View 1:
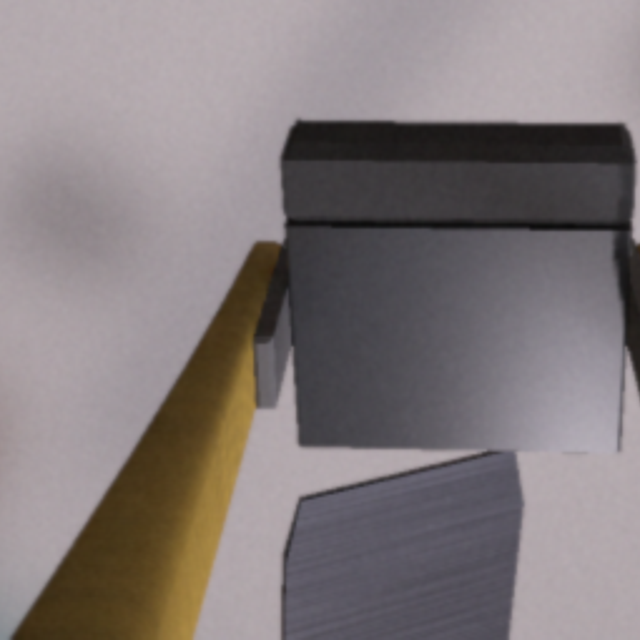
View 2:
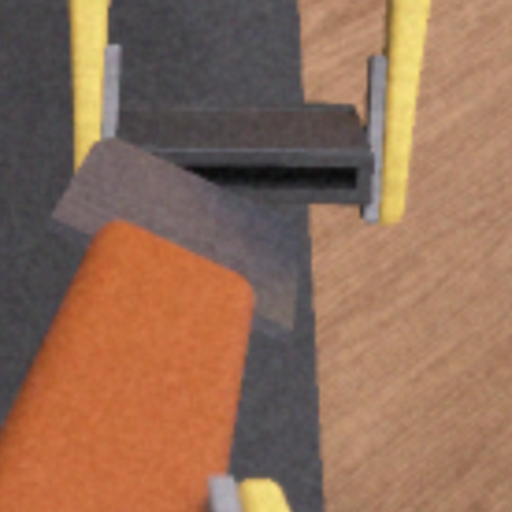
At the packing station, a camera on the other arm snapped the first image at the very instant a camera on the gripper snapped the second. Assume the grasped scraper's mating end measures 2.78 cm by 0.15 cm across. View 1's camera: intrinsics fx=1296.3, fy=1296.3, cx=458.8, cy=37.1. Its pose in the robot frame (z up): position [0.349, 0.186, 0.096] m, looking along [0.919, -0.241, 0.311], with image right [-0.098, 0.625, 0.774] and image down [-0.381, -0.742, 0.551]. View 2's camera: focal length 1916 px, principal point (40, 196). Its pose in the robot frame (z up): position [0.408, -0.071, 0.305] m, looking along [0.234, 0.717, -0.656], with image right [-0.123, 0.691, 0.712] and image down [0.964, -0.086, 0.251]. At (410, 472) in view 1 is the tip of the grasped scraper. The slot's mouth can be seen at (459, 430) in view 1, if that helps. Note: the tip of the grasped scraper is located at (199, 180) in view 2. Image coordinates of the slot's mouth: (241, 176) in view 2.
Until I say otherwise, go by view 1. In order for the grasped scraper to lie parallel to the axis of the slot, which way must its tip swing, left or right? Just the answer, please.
Left
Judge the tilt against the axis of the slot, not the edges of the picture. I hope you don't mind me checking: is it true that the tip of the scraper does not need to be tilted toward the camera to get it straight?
Yes
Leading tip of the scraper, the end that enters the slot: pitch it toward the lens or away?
Away
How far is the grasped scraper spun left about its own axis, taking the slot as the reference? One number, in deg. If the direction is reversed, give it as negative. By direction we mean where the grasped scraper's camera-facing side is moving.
-24
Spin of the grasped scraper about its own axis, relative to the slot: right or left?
Right
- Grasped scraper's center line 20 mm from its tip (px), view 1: (401, 608)
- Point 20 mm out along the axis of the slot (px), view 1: (460, 574)
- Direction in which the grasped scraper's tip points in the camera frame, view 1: [0.06, -0.91, -0.41]
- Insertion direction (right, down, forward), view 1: [0.00, -0.92, -0.38]
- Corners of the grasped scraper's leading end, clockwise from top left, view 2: (114, 137), (287, 218), (285, 223), (112, 142)
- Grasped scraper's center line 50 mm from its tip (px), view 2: (161, 300)
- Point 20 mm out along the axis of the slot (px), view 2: (243, 213)
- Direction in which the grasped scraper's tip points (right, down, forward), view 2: [0.16, -0.25, 0.96]
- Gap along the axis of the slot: 5.2 mm
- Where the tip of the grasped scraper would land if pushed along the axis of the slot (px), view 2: (200, 171)
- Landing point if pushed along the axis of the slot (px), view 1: (409, 433)
